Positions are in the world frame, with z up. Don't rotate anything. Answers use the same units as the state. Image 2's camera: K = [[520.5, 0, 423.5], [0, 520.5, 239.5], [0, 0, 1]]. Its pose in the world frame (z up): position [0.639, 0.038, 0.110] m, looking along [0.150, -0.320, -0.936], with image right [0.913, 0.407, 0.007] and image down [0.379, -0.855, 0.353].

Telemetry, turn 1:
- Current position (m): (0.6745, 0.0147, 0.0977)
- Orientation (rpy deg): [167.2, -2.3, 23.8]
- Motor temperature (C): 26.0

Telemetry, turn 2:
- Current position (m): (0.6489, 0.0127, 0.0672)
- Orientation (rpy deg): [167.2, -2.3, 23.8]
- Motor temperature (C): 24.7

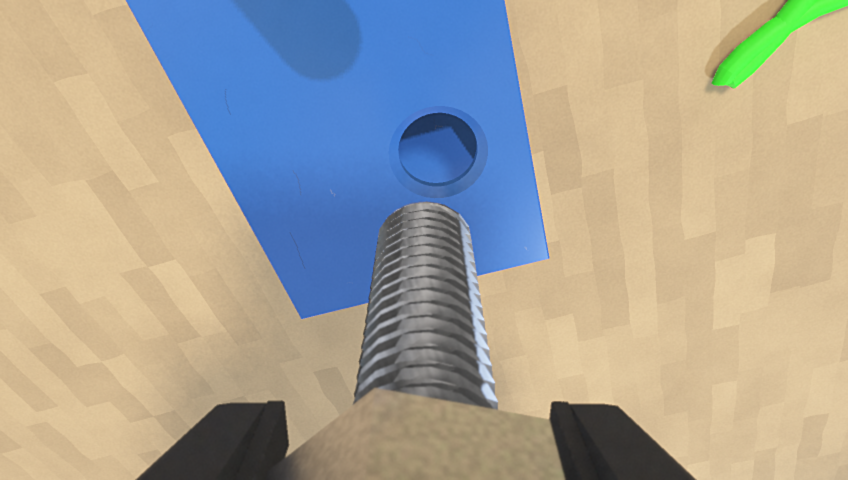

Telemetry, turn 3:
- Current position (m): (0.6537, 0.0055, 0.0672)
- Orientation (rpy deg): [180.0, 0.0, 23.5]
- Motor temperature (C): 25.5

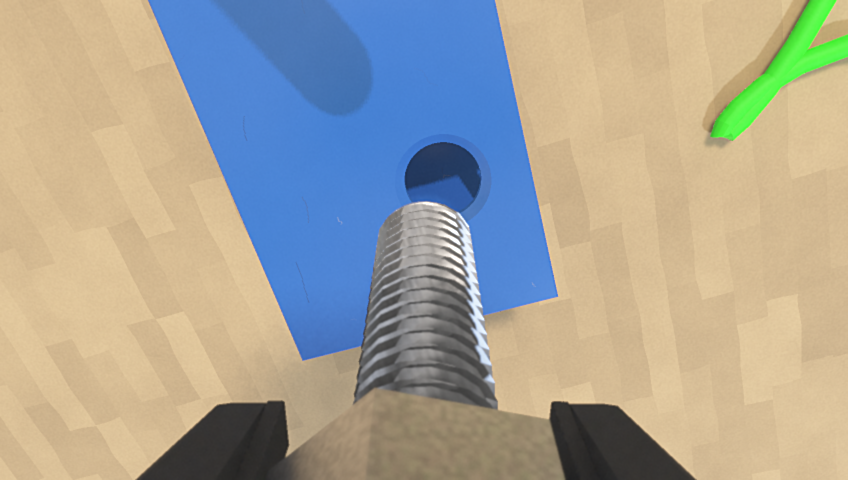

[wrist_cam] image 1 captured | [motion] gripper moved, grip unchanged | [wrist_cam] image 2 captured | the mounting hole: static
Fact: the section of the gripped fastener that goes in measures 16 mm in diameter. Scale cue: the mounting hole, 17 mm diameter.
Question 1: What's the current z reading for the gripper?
0.0672 m
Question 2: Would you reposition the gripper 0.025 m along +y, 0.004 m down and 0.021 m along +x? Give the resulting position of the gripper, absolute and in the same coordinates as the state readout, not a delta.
(0.6747, 0.0305, 0.0632)
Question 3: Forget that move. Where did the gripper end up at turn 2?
(0.6489, 0.0127, 0.0672)
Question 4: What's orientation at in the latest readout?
[180.0, 0.0, 23.5]
